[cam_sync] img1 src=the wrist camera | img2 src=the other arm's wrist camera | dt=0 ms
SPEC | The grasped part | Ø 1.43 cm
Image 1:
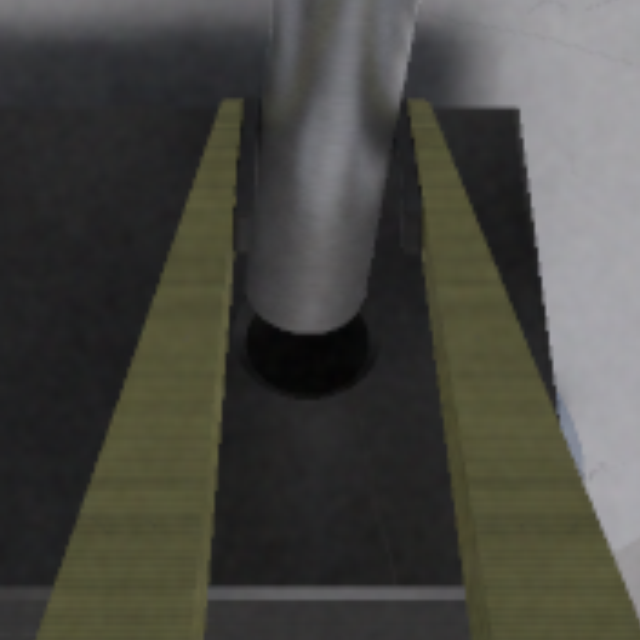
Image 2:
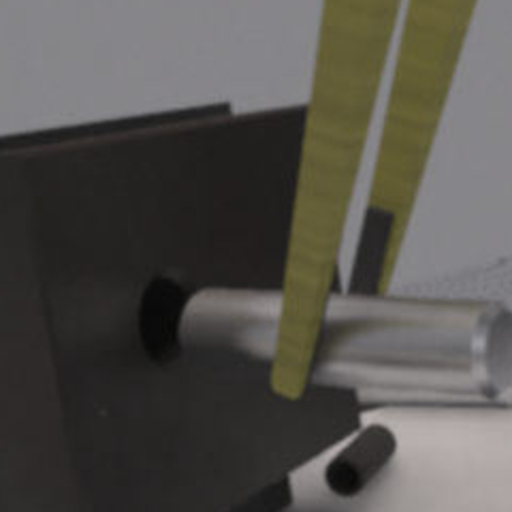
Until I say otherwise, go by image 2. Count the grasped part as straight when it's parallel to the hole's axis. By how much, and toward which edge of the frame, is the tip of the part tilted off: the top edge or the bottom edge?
4° toward the top edge
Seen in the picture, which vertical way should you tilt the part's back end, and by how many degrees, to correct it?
Up, 4°
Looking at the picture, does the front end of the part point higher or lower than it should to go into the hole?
higher
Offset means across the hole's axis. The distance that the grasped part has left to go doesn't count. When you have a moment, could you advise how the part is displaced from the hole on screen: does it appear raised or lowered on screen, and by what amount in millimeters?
Lowered, 2.1 mm
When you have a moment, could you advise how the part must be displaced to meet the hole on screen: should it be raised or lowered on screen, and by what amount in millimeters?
Raised, 2.1 mm
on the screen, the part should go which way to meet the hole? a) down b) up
b
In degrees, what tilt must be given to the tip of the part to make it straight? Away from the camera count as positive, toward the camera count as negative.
-4°
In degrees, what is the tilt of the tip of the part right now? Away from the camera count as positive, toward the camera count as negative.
+4°
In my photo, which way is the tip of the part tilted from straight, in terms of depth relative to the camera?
Away from the camera
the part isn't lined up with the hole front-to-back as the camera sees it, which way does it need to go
forward, toward the camera
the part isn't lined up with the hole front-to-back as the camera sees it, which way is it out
back, away from the camera
